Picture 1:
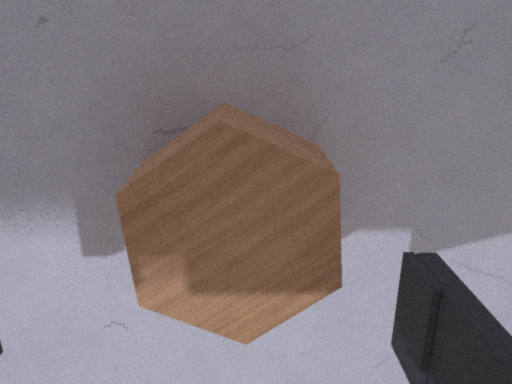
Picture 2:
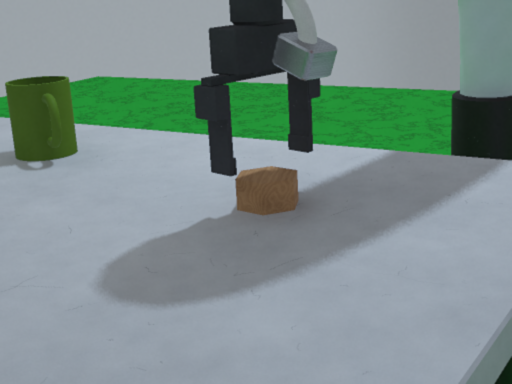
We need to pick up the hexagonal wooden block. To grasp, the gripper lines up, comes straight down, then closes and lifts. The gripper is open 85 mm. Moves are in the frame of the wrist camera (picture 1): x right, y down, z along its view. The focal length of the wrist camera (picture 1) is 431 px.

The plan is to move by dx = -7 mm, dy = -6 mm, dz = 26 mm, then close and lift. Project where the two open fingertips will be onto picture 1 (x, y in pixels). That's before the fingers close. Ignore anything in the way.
(25, 258) and (338, 254)

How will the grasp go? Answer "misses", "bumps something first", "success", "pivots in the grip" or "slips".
success

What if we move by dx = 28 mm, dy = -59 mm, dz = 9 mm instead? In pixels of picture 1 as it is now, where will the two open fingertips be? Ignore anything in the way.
(141, 40) and (503, 41)
